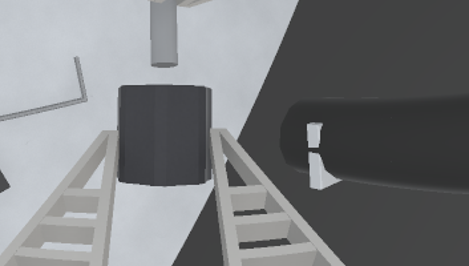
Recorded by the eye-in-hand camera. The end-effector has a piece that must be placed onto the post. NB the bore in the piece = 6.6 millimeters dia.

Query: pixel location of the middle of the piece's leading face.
x=164, y=87

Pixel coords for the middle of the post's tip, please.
x=164, y=65

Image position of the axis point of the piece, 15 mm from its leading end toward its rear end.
x=163, y=153

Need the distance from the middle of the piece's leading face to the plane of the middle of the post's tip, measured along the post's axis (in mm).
5.5

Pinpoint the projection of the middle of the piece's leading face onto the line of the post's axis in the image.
x=164, y=88

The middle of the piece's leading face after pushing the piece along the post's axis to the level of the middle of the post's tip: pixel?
x=164, y=63

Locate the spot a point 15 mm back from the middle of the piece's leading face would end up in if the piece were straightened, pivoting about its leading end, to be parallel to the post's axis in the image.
x=165, y=153

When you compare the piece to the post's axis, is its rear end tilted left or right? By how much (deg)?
1 degree left

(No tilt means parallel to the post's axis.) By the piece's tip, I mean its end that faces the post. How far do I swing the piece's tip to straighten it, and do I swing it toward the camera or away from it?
6°, away from the camera

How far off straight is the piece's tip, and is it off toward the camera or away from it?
6°, toward the camera
